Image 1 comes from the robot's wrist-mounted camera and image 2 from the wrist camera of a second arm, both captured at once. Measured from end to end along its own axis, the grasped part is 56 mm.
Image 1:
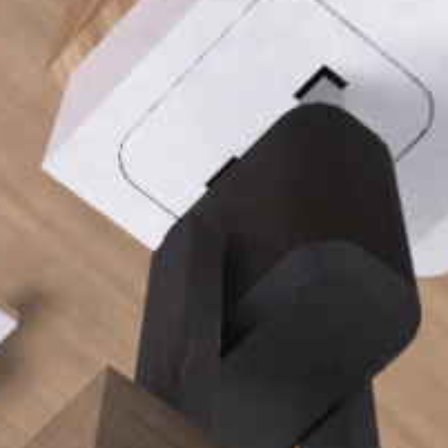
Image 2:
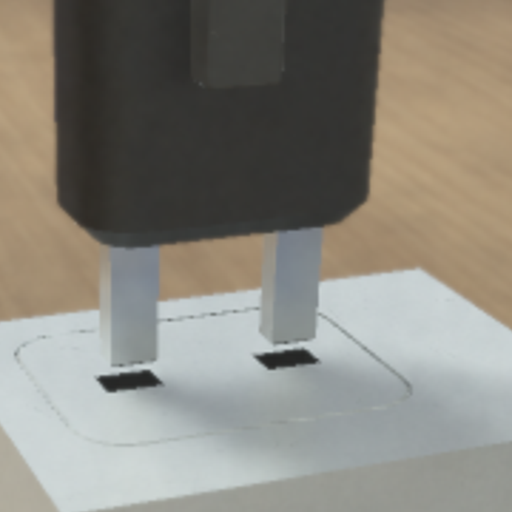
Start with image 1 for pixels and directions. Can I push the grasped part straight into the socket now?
Yes. It's lined up and straight, so push it straight in.
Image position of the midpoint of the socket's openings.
(275, 135)
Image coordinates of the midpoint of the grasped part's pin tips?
(274, 141)
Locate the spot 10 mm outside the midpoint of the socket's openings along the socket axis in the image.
(275, 167)
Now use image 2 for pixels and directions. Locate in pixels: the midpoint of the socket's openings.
(209, 369)
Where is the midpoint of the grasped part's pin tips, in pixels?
(209, 349)
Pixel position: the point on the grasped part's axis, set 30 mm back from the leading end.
(216, 114)
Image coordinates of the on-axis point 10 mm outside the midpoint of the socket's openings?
(211, 296)
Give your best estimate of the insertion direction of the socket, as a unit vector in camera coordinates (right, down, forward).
[-0.01, 0.85, 0.52]
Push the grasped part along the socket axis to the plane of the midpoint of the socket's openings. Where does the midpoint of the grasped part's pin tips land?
(208, 368)
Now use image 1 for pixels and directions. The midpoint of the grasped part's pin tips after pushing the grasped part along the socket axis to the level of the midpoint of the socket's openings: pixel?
(273, 133)
